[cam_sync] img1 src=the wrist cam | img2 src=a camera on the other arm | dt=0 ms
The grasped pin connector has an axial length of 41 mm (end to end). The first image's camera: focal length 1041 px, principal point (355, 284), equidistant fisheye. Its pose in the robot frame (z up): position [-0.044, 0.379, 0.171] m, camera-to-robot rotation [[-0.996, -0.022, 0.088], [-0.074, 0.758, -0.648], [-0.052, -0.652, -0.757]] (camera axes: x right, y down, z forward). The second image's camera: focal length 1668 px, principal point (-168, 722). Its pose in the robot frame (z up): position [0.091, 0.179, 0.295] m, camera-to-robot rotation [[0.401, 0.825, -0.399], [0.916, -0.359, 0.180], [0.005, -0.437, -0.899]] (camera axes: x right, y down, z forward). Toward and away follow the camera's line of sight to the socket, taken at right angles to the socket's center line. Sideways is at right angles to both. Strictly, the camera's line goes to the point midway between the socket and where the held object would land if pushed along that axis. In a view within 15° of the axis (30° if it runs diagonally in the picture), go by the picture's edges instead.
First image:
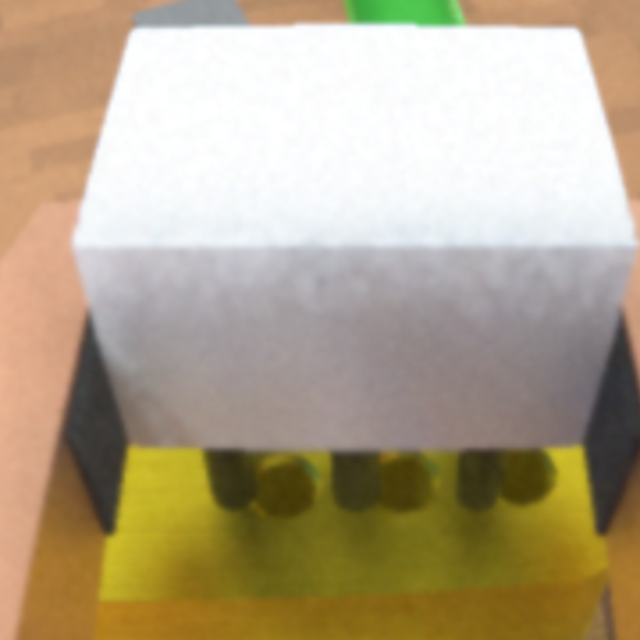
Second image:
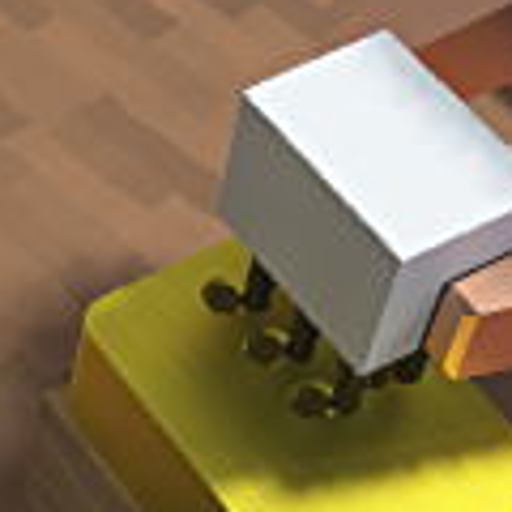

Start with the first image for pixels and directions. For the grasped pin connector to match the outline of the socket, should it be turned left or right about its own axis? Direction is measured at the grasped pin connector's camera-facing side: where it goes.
right
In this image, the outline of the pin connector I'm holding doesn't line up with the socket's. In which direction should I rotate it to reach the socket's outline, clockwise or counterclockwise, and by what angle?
Counterclockwise, 2°.
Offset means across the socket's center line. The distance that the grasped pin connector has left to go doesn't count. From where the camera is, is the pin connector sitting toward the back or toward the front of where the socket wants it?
front
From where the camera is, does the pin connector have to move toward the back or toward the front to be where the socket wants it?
back
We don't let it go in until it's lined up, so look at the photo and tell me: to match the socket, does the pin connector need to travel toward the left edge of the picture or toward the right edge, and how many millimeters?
Toward the right edge, 4.5 mm
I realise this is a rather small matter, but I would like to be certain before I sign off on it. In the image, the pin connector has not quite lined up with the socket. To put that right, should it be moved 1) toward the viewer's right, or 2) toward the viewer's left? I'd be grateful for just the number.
1
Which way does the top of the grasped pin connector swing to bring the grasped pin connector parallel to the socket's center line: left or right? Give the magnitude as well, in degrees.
3° left
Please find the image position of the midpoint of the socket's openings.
(398, 431)
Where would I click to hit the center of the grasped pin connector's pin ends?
(355, 441)
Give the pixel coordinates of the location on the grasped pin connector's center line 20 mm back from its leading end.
(355, 312)
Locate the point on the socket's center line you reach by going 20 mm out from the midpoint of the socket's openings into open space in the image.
(393, 310)
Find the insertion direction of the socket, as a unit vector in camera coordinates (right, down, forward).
[0.05, 0.65, 0.76]
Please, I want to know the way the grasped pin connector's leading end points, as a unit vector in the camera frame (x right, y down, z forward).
[0.00, 0.68, 0.74]
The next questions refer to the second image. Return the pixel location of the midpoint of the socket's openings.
(298, 332)
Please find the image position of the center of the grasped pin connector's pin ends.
(330, 337)
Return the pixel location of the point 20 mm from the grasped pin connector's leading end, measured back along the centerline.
(358, 247)
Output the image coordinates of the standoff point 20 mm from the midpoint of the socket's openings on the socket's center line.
(331, 247)
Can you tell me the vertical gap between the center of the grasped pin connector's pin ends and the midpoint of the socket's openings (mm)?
2.2
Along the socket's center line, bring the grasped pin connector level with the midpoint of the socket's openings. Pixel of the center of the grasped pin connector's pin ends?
(326, 345)
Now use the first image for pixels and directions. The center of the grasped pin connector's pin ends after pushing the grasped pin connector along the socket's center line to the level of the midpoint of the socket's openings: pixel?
(356, 453)
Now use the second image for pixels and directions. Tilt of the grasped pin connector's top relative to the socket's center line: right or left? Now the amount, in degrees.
4° left
